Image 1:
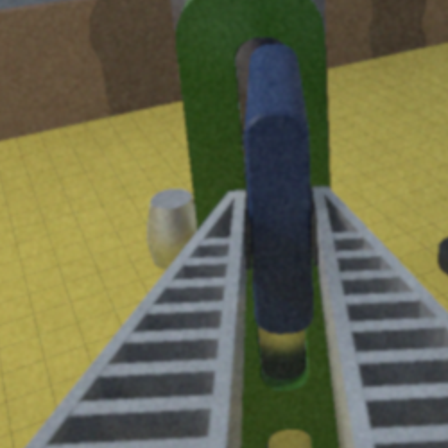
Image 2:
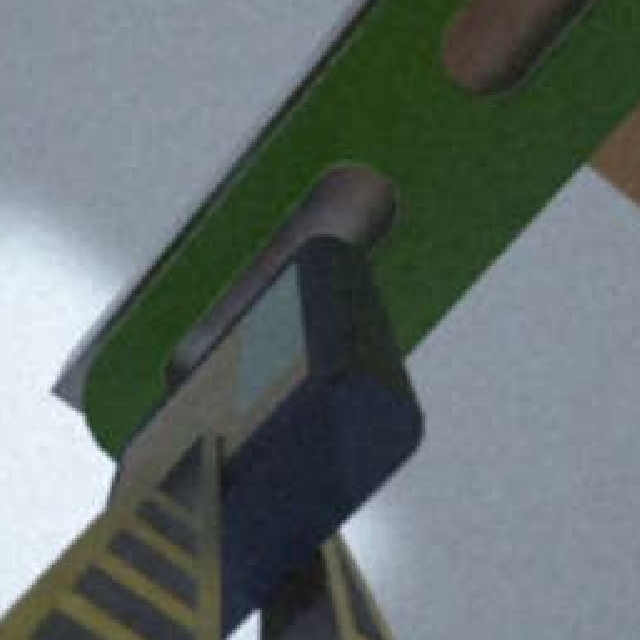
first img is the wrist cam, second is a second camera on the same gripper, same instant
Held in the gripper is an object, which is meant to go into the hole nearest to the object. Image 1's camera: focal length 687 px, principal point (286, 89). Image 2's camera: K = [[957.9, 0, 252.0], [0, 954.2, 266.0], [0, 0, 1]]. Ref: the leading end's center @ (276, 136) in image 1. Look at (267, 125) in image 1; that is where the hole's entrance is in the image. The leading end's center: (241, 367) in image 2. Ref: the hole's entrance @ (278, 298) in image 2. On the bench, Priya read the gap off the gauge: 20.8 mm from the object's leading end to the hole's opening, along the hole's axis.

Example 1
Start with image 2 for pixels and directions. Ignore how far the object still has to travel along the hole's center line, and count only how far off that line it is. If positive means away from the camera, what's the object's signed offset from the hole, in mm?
+3 mm
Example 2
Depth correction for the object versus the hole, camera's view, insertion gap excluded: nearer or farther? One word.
nearer
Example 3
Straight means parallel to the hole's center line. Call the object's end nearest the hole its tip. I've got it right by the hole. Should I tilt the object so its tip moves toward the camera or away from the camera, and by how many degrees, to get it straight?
Tip away from the camera, 2°
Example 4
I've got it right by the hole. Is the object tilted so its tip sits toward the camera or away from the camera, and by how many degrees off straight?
Tip toward the camera, 2°
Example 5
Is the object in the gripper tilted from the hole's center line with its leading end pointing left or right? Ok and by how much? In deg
0°
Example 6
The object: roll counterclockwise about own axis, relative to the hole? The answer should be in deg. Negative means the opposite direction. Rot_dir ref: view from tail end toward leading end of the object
-1
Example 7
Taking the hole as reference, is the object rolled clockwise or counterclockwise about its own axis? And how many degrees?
clockwise, 1°
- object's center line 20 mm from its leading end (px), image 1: (278, 171)
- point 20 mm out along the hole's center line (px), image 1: (269, 157)
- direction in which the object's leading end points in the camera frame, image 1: [-0.03, -0.33, 0.94]
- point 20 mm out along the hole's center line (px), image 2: (280, 343)
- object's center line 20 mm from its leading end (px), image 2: (238, 436)
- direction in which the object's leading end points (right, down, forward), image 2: [0.01, -0.31, 0.95]
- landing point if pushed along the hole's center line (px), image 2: (244, 318)
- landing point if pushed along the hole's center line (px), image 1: (273, 104)
